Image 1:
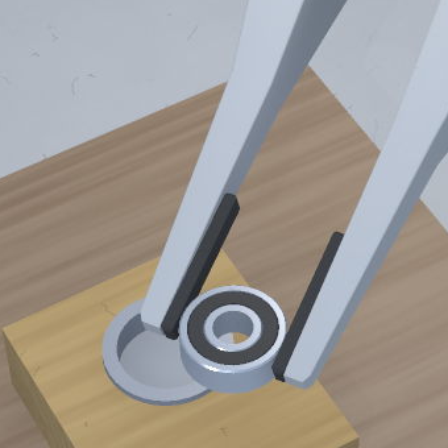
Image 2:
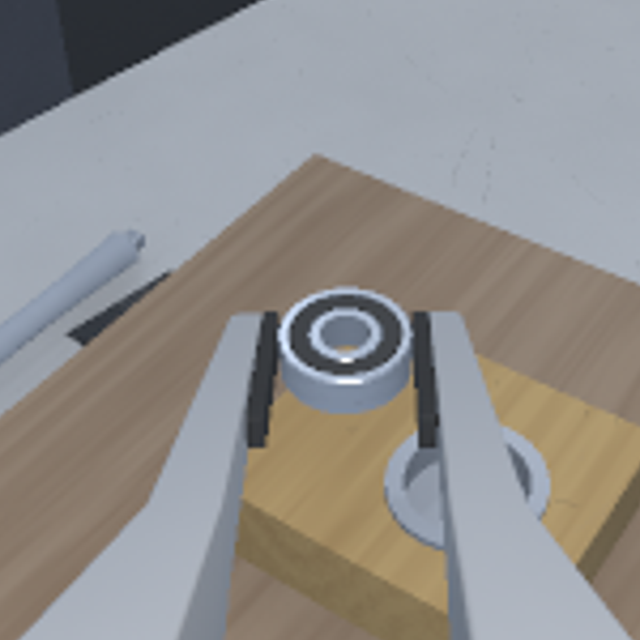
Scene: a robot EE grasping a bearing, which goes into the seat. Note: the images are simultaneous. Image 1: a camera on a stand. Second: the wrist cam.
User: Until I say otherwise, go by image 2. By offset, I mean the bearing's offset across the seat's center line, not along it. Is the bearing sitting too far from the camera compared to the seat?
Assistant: Yes

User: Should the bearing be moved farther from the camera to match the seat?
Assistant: No

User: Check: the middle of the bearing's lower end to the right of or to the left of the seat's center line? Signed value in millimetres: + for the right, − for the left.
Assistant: -16.9

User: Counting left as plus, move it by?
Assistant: -16.9 mm
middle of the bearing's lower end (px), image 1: x=233, y=348
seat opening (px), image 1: x=168, y=345
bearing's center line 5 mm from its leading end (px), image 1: x=233, y=331
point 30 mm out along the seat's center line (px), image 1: x=159, y=239
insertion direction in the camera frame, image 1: [0.00, 0.67, 0.74]
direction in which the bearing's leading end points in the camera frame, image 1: [0.00, 0.67, 0.74]
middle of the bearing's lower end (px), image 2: x=346, y=364
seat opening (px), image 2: x=467, y=481
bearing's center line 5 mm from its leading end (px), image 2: x=345, y=338
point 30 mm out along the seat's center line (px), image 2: x=478, y=334
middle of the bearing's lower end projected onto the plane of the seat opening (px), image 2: x=349, y=445
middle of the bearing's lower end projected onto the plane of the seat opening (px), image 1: x=236, y=408
